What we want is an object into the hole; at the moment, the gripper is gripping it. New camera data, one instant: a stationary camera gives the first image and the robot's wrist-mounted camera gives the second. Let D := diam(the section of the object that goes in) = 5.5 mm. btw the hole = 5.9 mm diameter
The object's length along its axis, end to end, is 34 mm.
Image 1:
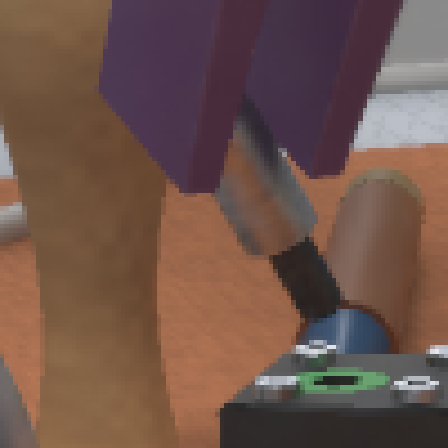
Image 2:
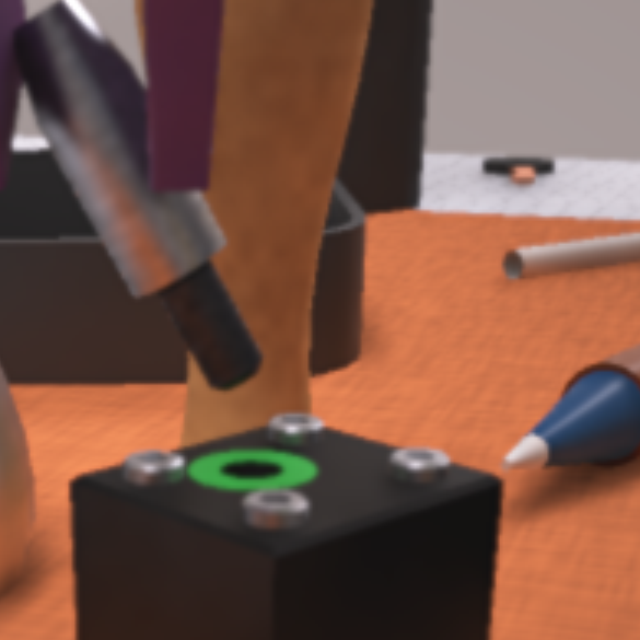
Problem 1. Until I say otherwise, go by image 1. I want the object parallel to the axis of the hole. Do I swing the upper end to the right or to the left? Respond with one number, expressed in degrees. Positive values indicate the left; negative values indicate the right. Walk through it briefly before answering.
Lower end at (325, 311)
20 mm back along its center line: (244, 169)
If it were straight, that would be at (317, 137)
The difference has a component of 73.5 px to the left
At about 8.94 px/mm, that's 73.5 / 8.94 = 8.2 mm
Its upper end leans asin(8.2 / 20) = 24° that way, so its lower end points to the right
Answer: -24
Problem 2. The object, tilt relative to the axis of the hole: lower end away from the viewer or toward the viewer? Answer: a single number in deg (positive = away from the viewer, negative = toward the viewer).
17
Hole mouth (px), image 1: (336, 381)
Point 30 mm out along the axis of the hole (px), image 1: (324, 122)
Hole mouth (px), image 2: (252, 470)
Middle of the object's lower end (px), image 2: (240, 379)
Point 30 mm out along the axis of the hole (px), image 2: (256, 118)
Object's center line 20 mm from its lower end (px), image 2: (127, 172)
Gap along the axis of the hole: 8.3 mm
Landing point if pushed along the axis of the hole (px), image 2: (240, 470)
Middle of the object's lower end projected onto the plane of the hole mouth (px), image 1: (328, 382)
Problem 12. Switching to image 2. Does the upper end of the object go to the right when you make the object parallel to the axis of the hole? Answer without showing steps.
Yes
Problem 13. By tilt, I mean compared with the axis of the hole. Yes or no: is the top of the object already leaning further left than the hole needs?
yes
